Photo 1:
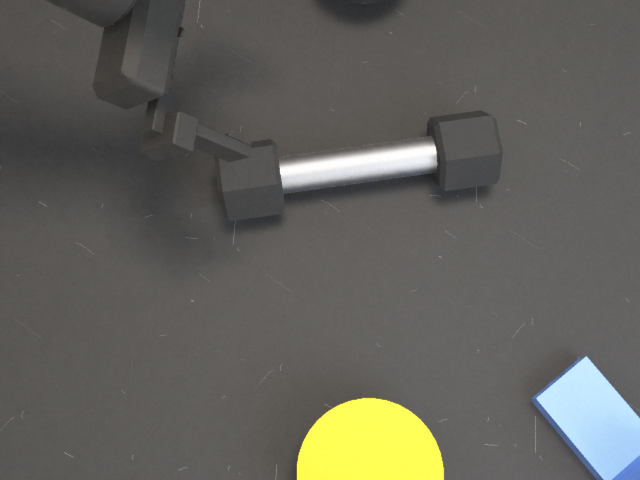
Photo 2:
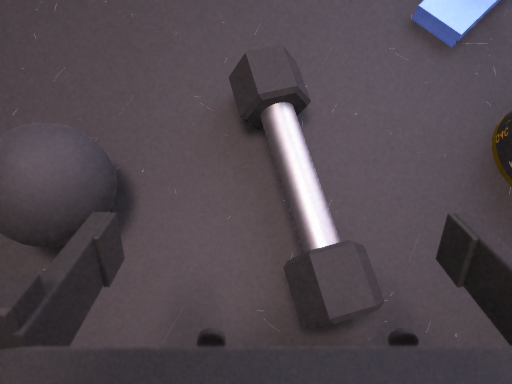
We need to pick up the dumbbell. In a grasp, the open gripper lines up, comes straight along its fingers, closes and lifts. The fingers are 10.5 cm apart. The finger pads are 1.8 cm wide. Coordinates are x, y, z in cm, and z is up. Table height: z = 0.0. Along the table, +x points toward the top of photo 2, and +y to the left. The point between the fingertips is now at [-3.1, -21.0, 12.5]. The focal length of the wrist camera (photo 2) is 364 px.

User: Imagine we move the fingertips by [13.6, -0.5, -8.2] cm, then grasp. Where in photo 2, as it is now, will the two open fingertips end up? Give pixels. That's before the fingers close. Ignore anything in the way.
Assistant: [195, 61] and [352, 62]

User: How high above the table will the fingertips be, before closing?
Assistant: 4.2 cm

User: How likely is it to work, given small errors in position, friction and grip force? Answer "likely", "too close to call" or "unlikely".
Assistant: unlikely

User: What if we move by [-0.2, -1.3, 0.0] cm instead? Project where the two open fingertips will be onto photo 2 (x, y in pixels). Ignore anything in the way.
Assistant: [159, 240] and [479, 241]

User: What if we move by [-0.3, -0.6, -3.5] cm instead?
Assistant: [162, 262] and [413, 262]

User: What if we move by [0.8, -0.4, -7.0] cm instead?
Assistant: [176, 250] and [379, 250]

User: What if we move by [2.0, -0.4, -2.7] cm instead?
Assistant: [157, 203] and [410, 203]
